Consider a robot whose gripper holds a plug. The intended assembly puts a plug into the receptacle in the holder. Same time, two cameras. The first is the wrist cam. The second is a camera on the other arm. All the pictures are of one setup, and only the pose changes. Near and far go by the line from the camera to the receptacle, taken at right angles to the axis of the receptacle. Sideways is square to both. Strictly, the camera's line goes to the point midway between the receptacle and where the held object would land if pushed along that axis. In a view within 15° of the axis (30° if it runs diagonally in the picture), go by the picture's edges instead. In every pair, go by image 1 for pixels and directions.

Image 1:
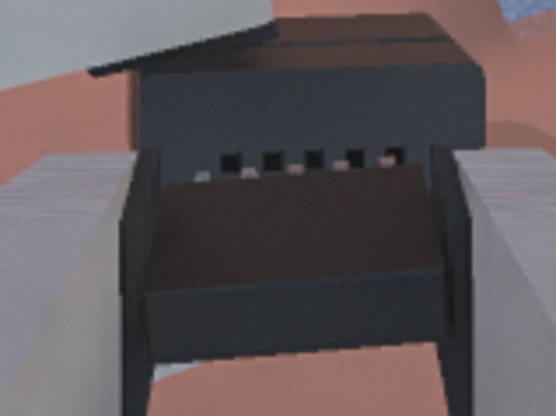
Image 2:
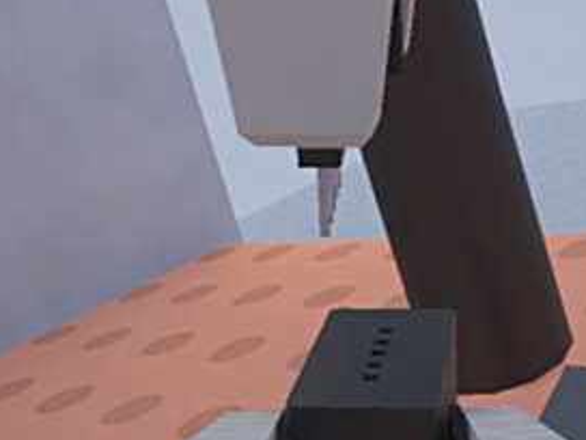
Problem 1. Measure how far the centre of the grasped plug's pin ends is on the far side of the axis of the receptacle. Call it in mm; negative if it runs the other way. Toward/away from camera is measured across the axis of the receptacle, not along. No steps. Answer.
-5.2
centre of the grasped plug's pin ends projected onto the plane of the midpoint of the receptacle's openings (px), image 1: (269, 115)
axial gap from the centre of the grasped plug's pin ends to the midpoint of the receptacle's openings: 17.6 mm

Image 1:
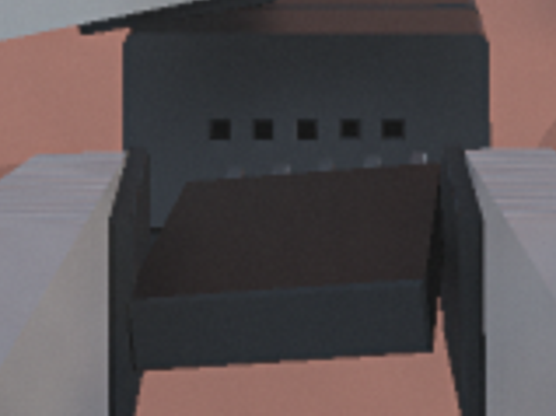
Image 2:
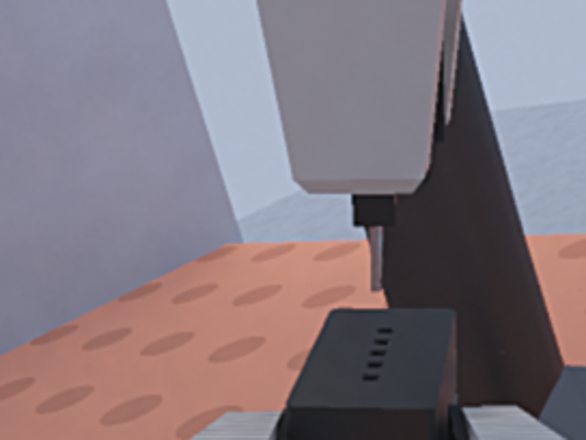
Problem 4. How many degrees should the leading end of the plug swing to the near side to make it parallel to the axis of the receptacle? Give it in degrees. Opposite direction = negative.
-2
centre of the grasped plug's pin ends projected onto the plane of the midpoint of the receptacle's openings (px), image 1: (328, 130)
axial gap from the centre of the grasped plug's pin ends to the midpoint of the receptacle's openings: 9.7 mm

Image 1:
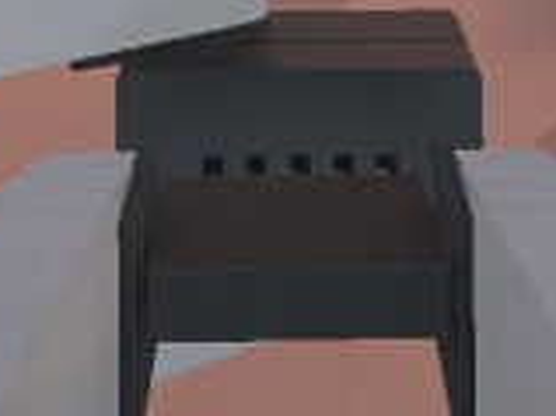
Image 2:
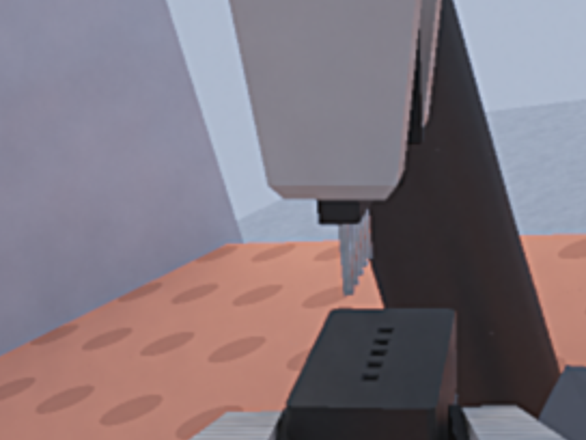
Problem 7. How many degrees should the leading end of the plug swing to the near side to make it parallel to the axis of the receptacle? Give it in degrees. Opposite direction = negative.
3
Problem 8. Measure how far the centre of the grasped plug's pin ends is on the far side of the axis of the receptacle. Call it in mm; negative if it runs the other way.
-1.7
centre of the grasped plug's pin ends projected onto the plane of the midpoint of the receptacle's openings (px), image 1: (288, 144)
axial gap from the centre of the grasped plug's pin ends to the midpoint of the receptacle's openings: 9.3 mm

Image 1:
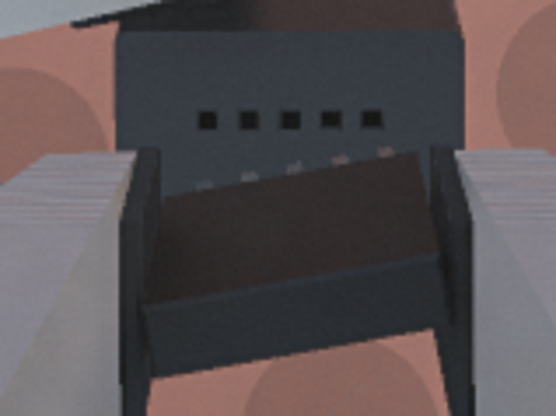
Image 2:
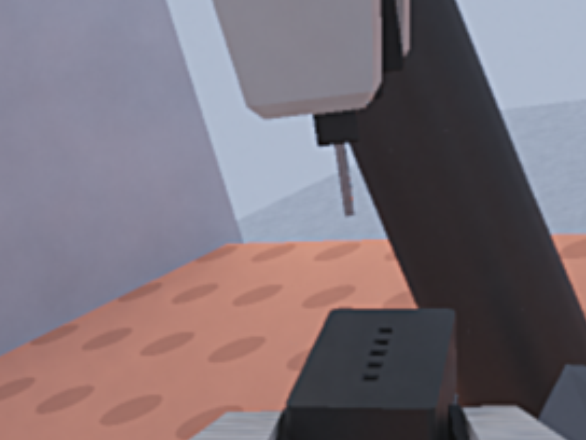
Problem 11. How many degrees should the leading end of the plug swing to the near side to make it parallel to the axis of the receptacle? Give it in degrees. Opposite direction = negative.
6
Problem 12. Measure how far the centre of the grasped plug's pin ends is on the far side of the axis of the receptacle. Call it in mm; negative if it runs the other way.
-2.8
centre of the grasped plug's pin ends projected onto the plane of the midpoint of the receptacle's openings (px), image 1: (296, 89)
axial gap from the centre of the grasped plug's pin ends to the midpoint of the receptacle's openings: 17.5 mm

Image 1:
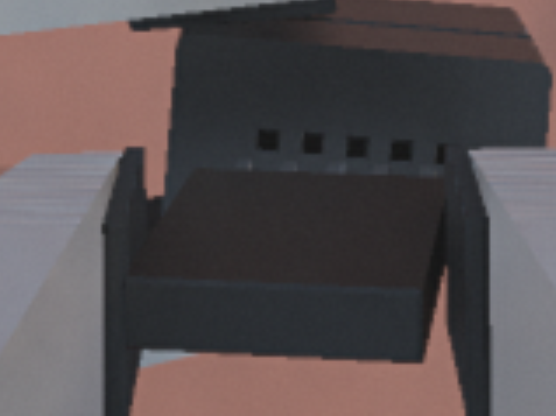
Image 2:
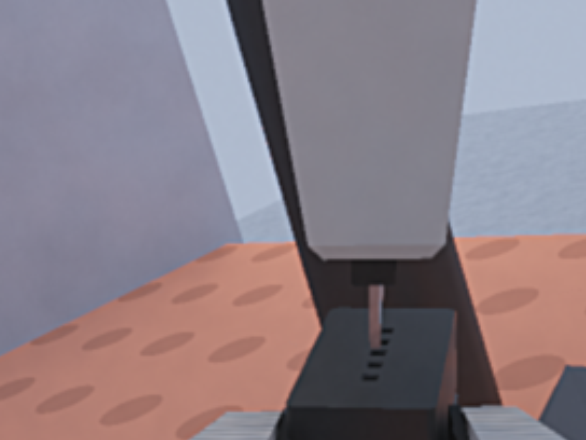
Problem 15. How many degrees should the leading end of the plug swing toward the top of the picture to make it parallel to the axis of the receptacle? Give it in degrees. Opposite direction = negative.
-2
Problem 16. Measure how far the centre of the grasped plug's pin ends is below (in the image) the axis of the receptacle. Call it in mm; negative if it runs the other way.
0.2
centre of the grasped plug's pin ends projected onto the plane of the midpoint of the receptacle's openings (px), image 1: (335, 151)
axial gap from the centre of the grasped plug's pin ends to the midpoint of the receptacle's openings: 5.2 mm

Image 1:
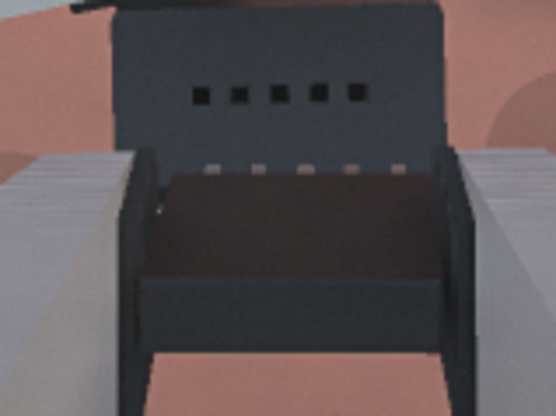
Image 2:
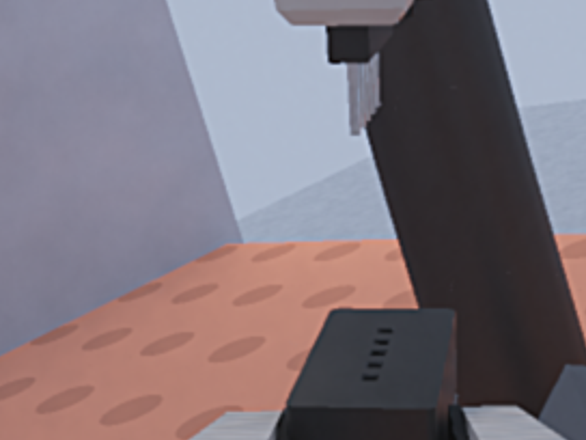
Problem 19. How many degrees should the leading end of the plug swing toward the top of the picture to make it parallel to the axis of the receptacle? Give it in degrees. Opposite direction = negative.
0
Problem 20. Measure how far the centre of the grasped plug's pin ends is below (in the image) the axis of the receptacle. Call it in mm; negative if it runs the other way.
-0.8
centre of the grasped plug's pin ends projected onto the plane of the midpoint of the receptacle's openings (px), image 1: (303, 86)
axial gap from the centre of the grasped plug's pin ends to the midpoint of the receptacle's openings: 26.3 mm
